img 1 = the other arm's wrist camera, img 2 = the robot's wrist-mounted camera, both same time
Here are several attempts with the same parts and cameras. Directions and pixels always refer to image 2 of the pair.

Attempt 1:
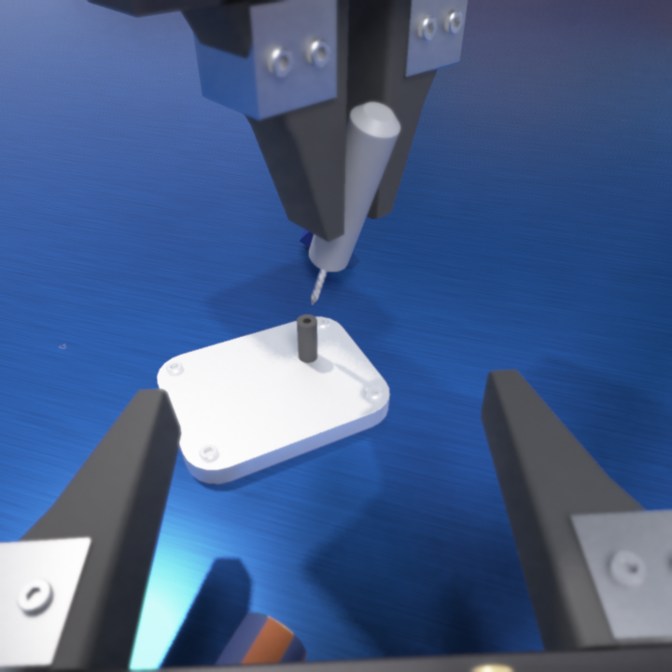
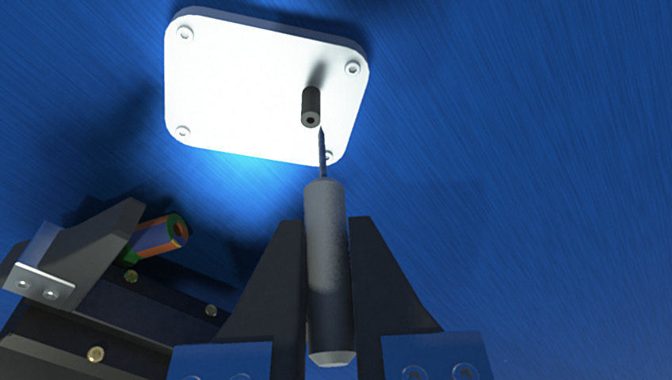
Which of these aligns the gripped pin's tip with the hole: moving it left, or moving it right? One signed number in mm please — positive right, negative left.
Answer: -2.7
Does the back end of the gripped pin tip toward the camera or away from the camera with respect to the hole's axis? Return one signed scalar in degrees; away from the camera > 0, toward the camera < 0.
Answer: 19.3
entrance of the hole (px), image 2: (310, 120)
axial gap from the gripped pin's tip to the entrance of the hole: 3.7 mm

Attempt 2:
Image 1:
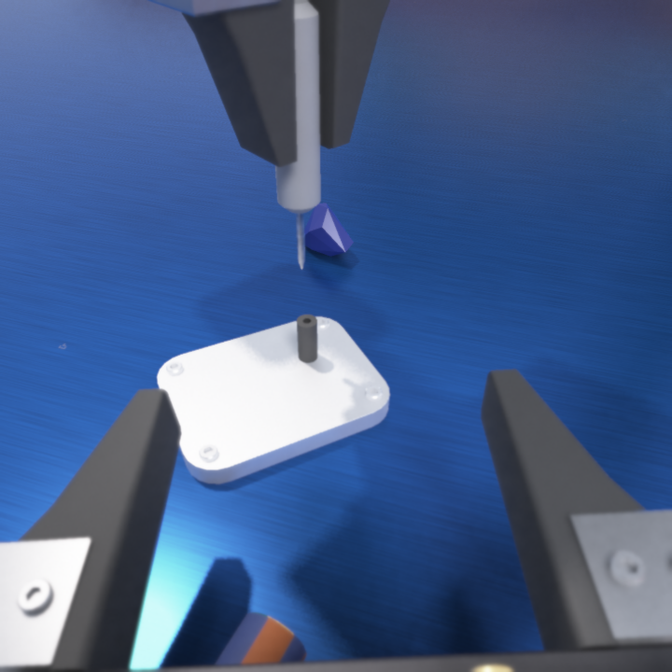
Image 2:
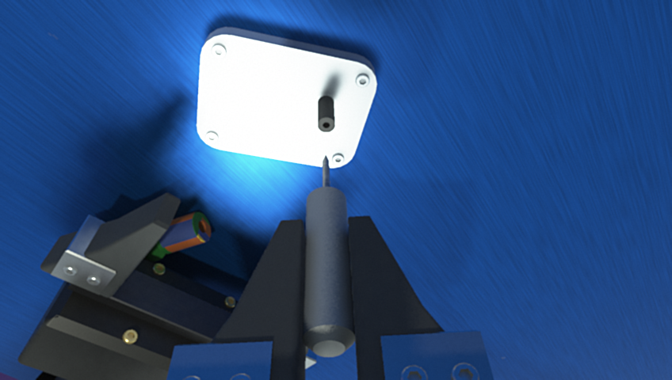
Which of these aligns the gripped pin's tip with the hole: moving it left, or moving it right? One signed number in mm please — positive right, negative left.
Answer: 0.4
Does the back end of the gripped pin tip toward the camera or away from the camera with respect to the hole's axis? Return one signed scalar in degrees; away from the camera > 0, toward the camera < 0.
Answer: -0.2
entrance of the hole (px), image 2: (326, 125)
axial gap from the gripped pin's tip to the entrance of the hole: 16.5 mm

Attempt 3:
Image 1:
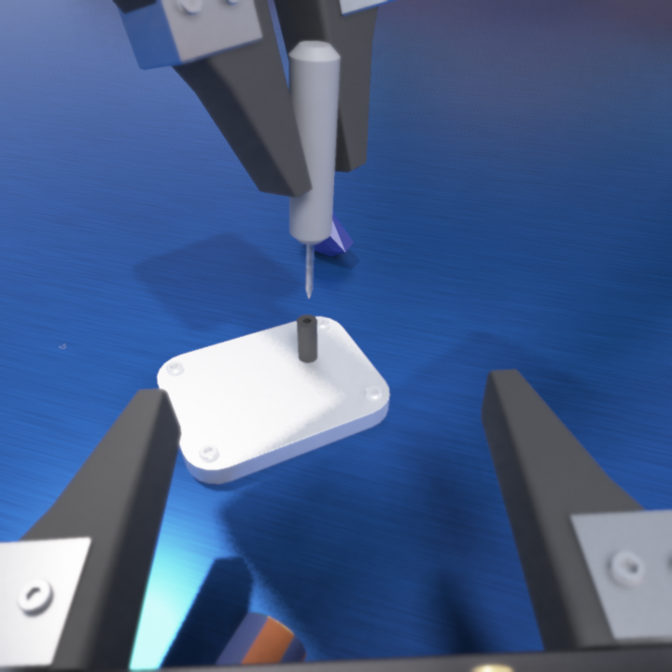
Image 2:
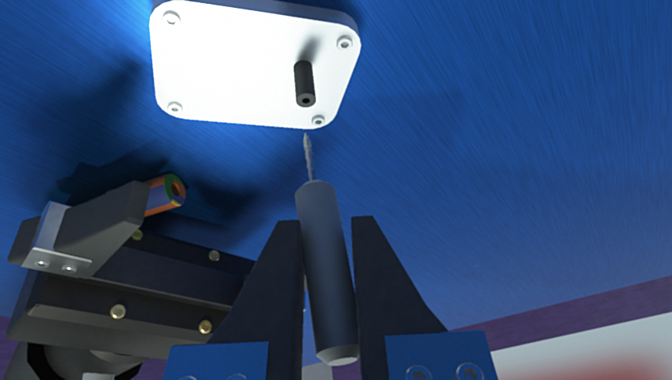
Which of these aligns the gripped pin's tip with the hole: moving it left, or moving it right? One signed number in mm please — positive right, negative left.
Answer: 1.0
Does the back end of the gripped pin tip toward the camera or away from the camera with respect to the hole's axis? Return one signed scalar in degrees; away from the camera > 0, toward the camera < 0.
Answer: 0.0
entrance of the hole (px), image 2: (306, 100)
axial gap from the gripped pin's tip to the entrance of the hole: 9.5 mm

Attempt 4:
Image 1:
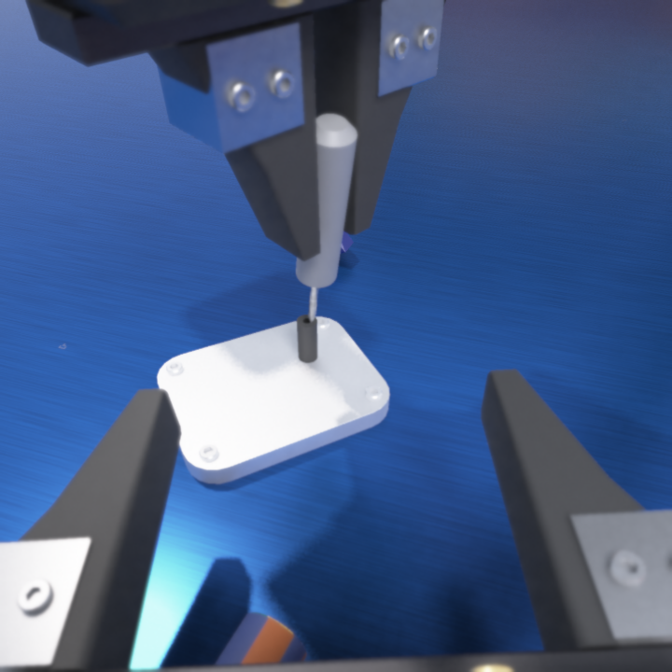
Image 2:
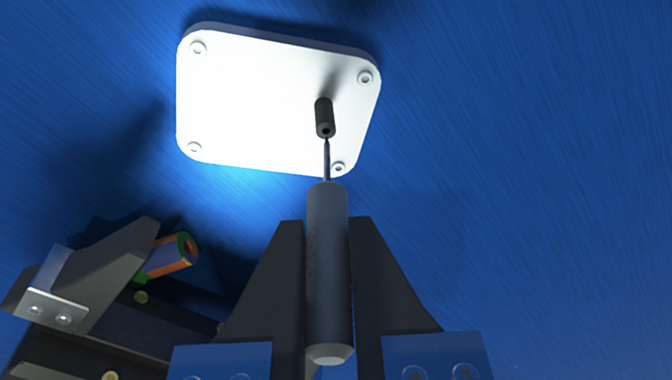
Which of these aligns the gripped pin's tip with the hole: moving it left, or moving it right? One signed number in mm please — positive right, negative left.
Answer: -0.1
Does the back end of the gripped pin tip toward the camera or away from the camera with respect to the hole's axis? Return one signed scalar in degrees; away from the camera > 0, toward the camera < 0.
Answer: 11.9
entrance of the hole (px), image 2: (325, 131)
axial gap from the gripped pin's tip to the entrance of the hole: 0.2 mm

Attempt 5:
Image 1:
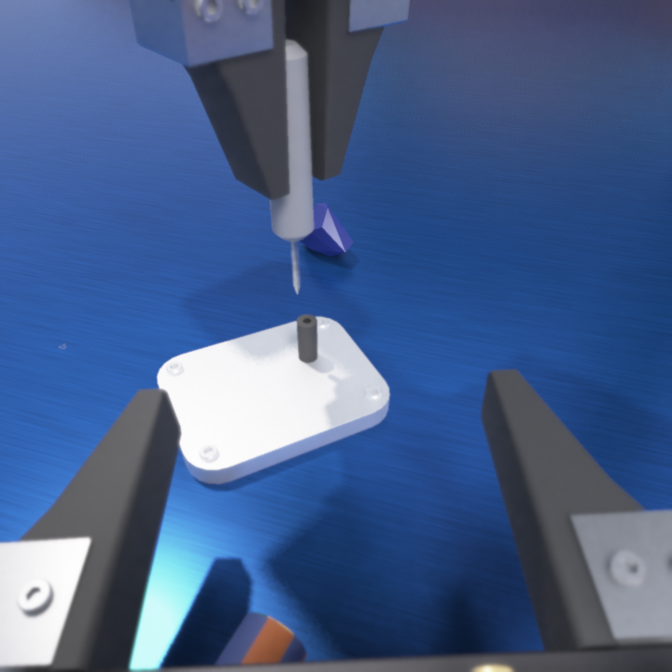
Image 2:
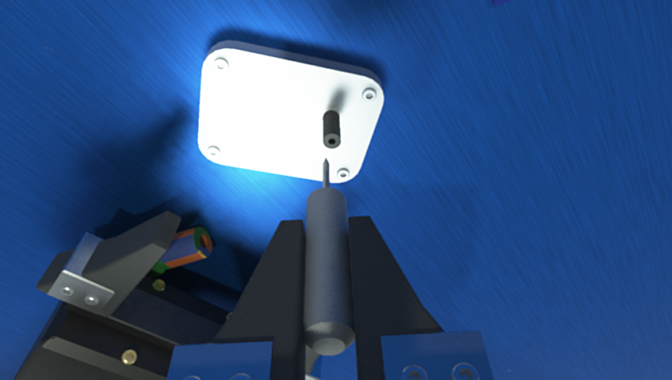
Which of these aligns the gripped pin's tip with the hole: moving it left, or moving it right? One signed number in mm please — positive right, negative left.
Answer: 1.9
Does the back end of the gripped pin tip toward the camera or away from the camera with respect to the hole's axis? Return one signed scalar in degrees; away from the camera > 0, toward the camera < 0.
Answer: -1.7
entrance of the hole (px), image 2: (331, 141)
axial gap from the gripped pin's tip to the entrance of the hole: 9.3 mm

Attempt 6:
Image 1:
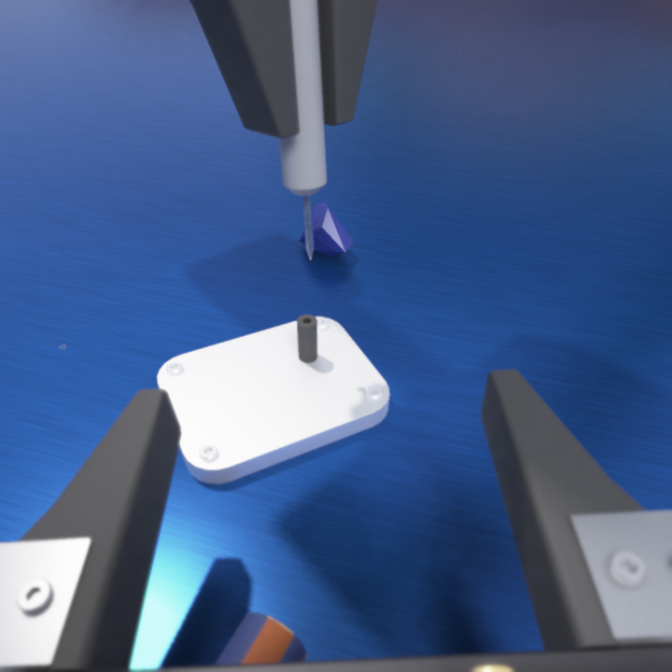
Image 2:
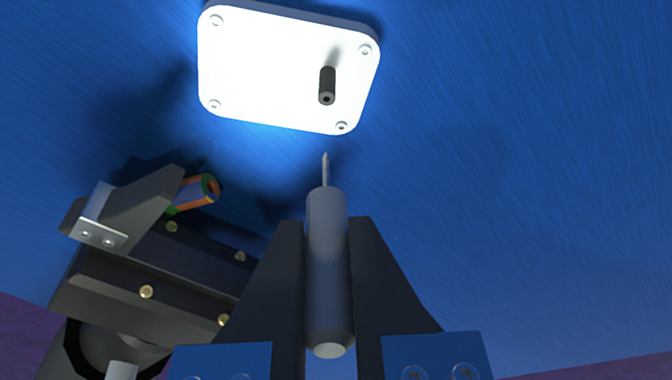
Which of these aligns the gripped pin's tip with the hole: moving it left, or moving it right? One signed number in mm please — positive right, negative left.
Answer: -0.3
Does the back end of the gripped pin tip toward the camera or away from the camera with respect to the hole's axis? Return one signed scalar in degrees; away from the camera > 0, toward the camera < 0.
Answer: -8.0
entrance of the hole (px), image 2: (326, 99)
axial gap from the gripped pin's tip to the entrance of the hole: 20.7 mm
